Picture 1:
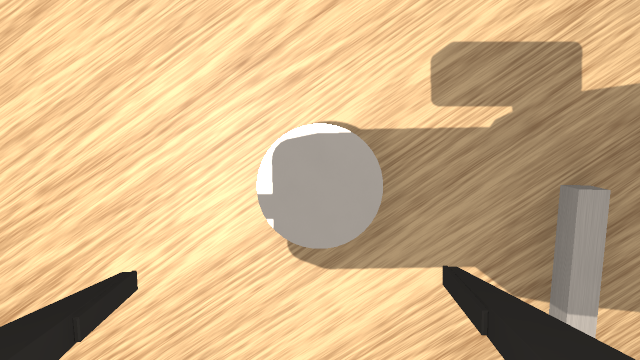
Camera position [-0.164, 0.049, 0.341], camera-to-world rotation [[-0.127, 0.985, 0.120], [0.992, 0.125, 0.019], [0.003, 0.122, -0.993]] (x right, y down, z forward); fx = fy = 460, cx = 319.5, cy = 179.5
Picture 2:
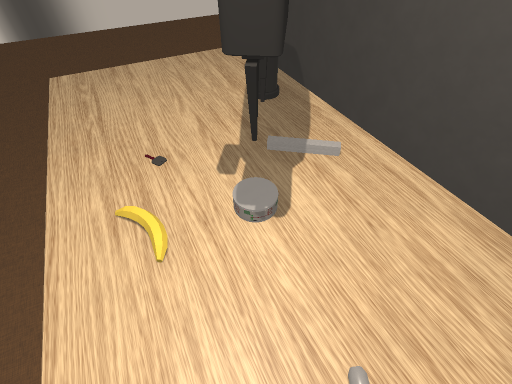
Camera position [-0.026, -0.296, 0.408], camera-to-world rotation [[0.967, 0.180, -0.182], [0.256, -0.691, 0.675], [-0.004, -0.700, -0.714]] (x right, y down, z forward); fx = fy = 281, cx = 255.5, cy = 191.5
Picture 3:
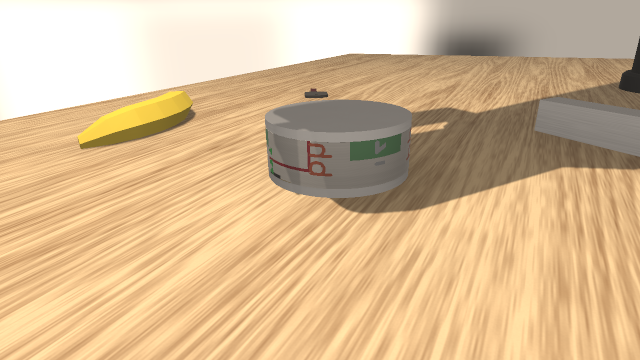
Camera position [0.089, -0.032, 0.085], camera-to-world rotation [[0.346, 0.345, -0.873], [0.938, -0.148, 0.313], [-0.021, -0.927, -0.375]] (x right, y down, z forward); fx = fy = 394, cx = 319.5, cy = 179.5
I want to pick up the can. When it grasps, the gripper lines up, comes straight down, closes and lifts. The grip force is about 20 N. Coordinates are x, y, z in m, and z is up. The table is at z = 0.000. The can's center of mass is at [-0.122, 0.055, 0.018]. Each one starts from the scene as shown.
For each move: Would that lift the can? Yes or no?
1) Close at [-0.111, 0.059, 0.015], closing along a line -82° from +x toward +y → Yes
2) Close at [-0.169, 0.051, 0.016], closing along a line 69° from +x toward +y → No
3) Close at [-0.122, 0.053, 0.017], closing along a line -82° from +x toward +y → Yes
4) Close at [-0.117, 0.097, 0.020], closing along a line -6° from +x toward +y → No
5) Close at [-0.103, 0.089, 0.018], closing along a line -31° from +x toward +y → No
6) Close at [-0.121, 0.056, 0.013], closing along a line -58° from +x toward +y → Yes
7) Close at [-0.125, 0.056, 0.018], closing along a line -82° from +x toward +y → Yes
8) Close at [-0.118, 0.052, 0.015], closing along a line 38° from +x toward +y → Yes
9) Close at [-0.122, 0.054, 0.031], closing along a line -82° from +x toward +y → Yes
